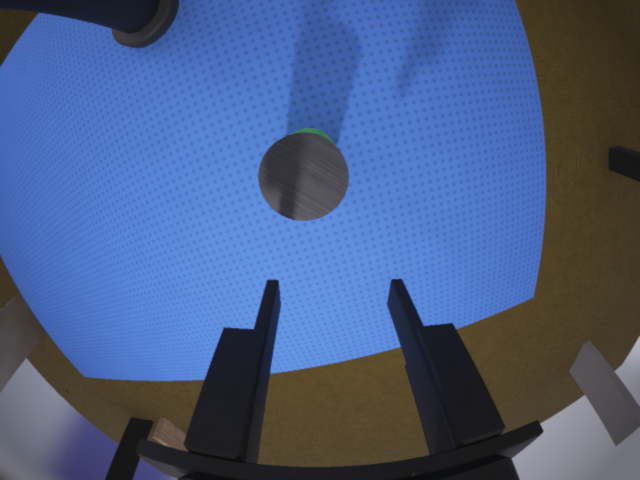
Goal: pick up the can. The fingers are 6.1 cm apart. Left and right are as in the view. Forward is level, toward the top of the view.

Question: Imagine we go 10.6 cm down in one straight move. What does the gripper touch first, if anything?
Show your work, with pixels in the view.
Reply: Path of the gripper's tip: [335, 293] to [328, 222]
Height above the table: 16.7 cm to 6.1 cm
Nothing is in the way.
Answer: Nothing
